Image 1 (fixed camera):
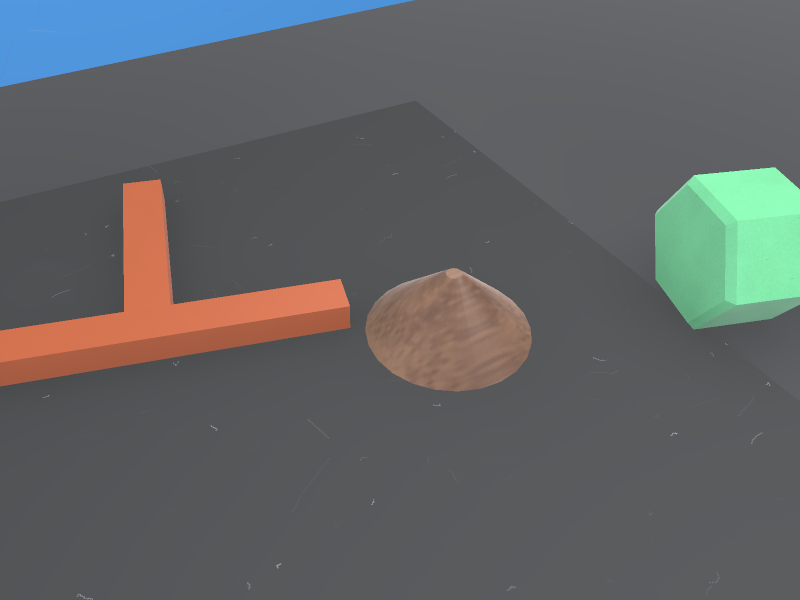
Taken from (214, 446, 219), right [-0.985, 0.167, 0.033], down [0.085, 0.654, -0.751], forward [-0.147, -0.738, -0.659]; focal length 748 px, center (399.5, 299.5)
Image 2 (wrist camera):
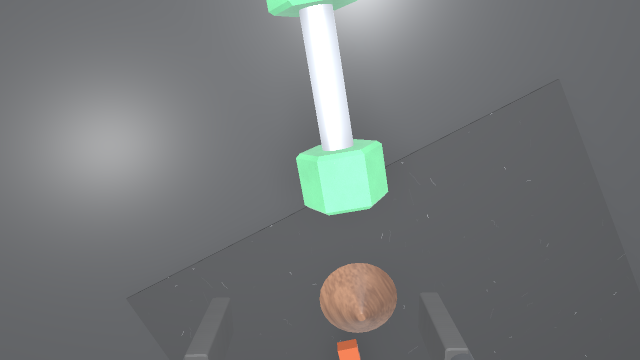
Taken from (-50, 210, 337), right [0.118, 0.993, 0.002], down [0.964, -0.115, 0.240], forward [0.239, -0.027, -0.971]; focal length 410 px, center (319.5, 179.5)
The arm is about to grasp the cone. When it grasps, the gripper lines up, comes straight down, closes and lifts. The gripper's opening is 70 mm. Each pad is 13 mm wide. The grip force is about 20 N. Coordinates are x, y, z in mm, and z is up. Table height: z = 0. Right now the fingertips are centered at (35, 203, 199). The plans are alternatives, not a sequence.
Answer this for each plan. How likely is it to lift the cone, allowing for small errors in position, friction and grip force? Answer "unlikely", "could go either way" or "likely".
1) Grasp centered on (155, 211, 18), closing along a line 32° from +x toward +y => unlikely
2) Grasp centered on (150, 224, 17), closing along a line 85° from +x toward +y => unlikely
